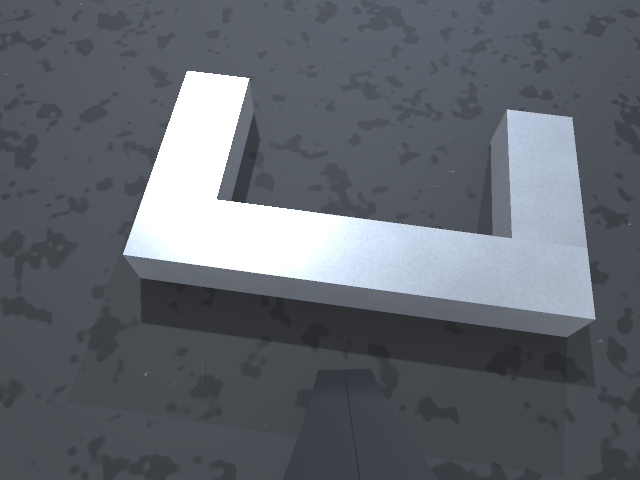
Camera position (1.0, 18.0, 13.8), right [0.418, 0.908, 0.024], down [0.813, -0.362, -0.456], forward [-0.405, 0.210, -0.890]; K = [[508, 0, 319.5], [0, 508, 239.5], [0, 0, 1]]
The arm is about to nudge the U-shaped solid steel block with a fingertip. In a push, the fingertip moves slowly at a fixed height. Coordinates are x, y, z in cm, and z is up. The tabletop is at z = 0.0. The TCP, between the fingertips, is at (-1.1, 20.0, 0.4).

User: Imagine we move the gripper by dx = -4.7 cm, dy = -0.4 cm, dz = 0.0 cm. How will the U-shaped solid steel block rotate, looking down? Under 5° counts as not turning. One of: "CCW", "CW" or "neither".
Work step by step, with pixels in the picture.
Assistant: The push goes from (343, 378) to (262, 235).
In the picture, it goes mostly up.
The center of mass is at (361, 219). Projected to the push's height, it's at (360, 225).
The push's line passes left of the center of mass.
Pushing up, left of the center of mass, turns it clockwise.
Answer: CW
